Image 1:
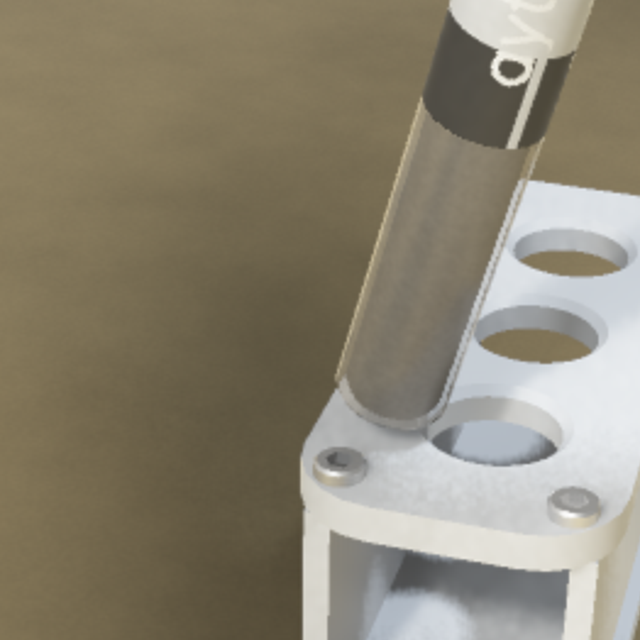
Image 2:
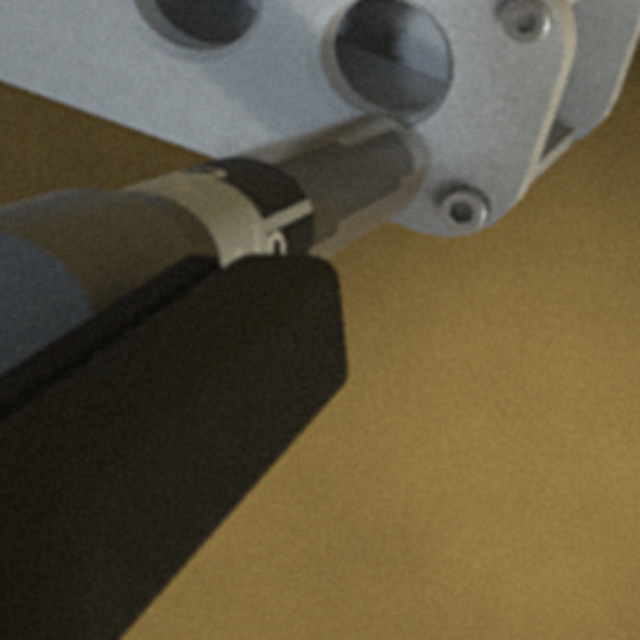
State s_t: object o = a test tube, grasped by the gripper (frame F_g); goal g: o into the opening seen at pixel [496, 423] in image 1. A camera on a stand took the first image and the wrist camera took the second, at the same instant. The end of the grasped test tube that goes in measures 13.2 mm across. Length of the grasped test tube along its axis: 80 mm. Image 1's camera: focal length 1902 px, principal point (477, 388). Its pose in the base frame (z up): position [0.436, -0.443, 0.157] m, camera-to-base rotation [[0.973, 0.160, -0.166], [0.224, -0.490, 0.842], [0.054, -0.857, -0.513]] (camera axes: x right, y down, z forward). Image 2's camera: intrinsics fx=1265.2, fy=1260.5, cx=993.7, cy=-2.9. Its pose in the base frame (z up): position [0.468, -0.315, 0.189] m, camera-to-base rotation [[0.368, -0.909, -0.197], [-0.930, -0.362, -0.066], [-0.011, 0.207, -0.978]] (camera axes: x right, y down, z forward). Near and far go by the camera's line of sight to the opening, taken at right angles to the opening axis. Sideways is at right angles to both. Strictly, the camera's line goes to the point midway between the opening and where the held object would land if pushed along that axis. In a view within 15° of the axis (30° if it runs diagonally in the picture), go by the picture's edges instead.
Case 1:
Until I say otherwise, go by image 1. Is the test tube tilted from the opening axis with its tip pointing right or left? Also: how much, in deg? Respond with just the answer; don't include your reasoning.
13° left
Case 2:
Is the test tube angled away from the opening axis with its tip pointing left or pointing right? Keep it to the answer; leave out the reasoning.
Left
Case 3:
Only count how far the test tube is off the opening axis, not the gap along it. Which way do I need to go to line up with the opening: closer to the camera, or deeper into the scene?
Deeper into the scene.
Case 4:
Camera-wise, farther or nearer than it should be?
Nearer
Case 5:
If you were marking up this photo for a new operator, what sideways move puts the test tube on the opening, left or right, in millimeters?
Right, 12 mm
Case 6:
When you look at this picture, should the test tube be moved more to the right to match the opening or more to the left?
right
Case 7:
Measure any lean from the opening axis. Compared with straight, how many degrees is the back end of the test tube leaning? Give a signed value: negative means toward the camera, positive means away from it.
-9°
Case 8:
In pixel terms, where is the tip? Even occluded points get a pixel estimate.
(390, 394)
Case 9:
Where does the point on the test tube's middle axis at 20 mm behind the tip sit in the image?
(435, 259)
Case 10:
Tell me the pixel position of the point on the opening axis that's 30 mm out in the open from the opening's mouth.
(512, 187)
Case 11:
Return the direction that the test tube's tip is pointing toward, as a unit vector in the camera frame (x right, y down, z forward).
[-0.27, 0.73, 0.62]
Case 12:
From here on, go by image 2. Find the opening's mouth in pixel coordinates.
(379, 60)
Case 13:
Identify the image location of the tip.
(369, 167)
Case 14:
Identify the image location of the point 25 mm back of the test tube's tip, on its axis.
(294, 202)
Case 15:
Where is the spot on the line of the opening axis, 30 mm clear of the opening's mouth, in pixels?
(232, 138)
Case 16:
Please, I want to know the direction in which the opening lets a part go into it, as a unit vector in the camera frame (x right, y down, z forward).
[0.01, -0.21, 0.98]
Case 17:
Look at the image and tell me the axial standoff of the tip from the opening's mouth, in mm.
4
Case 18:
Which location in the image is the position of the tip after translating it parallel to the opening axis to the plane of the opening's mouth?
(385, 157)
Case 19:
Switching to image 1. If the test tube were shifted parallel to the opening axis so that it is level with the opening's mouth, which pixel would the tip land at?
(389, 424)
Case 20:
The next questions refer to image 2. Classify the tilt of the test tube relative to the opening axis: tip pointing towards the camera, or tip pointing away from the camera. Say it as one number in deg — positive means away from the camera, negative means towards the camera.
15
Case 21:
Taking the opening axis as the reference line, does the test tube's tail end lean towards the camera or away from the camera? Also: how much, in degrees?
15° towards
